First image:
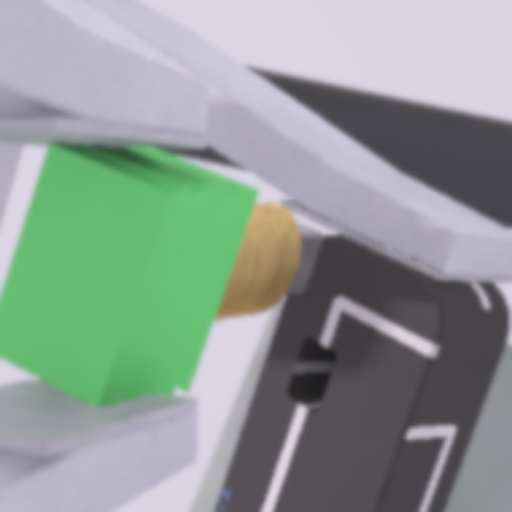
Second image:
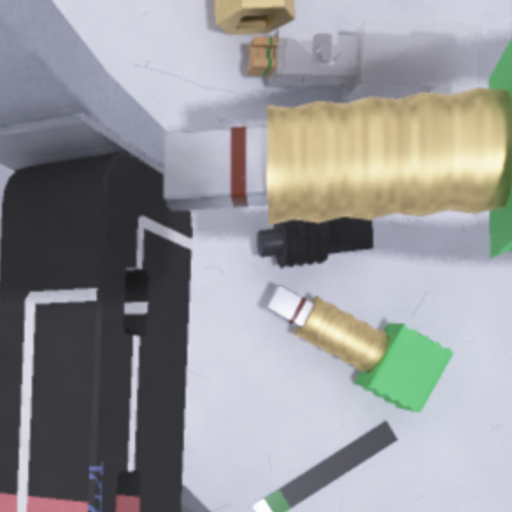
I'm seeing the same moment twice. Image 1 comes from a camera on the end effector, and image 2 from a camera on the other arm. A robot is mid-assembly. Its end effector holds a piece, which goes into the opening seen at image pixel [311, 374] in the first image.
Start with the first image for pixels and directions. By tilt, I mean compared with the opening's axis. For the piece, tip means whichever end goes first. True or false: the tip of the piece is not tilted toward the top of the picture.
False

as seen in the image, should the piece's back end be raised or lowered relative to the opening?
it should be raised.

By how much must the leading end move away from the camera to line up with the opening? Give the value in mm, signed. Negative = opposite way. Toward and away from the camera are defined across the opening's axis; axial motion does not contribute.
2

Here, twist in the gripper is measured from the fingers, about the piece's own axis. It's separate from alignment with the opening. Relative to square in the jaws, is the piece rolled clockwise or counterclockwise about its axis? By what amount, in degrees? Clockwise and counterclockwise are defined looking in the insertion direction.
Clockwise, 19 deg

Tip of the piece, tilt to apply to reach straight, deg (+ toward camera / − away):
19°

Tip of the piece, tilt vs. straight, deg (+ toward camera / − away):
-19°
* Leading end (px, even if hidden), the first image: (296, 256)
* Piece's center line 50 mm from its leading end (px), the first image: (108, 270)
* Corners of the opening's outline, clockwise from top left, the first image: (305, 334), (338, 353), (317, 415), (285, 395)
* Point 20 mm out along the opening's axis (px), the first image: (207, 376)
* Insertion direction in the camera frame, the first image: [0.73, 0.09, 0.68]
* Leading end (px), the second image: (166, 172)
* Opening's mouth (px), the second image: (136, 301)
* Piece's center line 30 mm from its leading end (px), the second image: (426, 154)
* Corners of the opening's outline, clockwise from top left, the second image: (126, 263), (149, 271), (146, 338), (123, 333)
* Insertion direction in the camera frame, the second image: [-0.85, -0.03, 0.52]
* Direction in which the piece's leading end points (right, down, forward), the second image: [-0.98, 0.01, 0.21]
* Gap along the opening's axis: 6 mm
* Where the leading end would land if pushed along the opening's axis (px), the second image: (125, 178)
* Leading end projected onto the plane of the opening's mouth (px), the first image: (324, 258)

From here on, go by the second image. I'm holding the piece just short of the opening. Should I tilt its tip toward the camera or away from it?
Away from the camera.

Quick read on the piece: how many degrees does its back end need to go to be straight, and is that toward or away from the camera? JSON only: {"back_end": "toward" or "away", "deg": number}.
{"back_end": "toward", "deg": 19}
